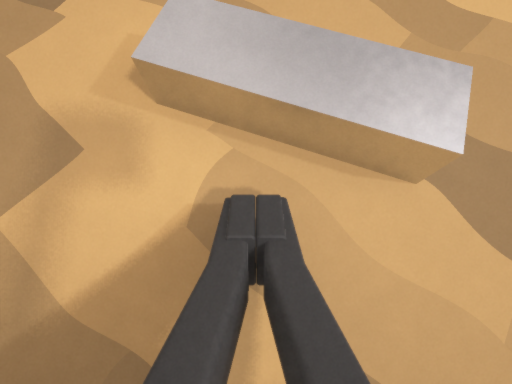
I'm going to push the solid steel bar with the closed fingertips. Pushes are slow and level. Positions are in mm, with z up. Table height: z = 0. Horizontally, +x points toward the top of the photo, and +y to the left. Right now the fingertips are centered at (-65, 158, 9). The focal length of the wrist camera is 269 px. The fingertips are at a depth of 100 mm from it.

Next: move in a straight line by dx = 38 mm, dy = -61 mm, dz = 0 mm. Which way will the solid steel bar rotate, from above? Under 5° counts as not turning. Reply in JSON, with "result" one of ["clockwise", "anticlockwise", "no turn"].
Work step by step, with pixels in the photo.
The push goes from (255, 218) to (400, 129).
In the photo, it goes mostly right.
The center of mass is at (295, 87). Projected to the push's height, it's at (293, 94).
The push's line passes below the center of mass.
Pushing right, below the center of mass, turns it counterclockwise.
Answer: {"result": "anticlockwise"}

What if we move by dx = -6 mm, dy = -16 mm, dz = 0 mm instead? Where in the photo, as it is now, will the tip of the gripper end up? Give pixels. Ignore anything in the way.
(298, 235)
